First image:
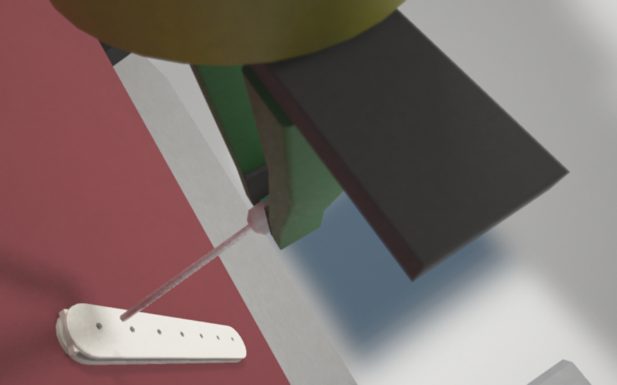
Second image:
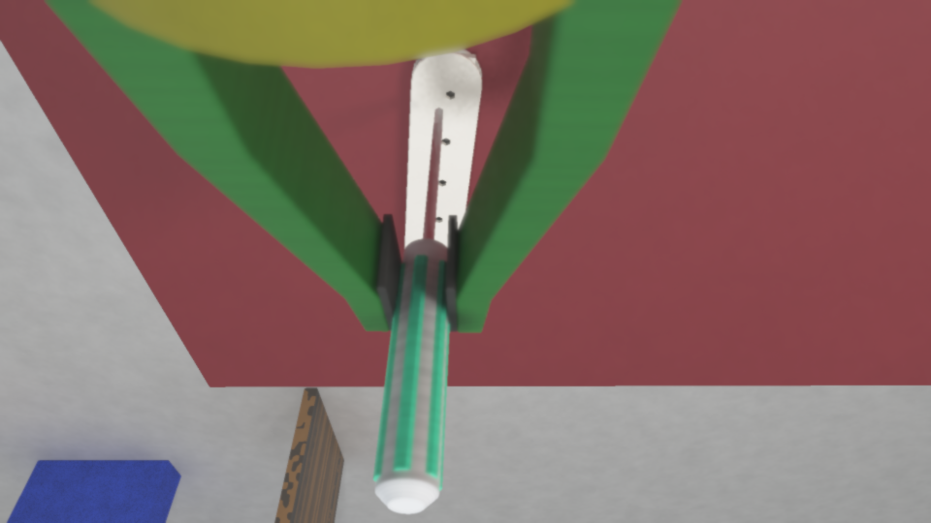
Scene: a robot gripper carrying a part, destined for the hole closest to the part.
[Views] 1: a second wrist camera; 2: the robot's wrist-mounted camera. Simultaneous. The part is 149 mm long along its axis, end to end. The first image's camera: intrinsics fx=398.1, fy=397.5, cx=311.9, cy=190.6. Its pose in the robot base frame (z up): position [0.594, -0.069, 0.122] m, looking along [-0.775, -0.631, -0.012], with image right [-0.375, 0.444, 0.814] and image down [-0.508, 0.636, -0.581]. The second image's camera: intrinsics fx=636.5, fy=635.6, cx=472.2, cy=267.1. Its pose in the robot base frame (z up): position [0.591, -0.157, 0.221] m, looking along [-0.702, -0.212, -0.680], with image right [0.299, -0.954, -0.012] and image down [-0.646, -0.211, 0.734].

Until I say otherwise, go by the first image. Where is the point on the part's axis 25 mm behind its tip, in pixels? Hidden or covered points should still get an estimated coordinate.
[167, 286]
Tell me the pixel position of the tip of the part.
[122, 318]
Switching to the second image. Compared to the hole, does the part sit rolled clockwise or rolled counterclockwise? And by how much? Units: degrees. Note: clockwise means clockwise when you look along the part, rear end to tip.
Hard to tell from this view: somewhere between 6° clockwise and 24° counterclockwise. I'd look again from closer, or from another side.
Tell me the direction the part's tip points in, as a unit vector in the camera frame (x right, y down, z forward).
[0.01, -0.73, 0.68]
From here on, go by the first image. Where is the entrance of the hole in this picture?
[99, 326]
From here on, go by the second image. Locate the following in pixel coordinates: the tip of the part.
[439, 111]
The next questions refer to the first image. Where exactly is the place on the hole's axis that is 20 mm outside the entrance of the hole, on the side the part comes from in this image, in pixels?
[135, 300]
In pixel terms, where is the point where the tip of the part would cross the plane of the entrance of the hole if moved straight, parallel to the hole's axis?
[101, 333]
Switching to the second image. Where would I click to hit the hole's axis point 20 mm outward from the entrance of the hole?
[448, 125]
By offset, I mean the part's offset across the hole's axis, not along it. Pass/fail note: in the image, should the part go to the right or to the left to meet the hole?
To the right
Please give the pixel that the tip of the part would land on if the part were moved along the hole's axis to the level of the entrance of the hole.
[440, 94]
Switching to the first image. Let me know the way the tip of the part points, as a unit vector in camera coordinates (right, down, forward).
[-0.81, 0.58, 0.01]
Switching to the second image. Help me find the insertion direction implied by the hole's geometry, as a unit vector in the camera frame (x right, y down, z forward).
[0.01, -0.73, 0.68]
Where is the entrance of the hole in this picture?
[450, 95]
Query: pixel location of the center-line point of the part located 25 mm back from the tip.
[435, 152]
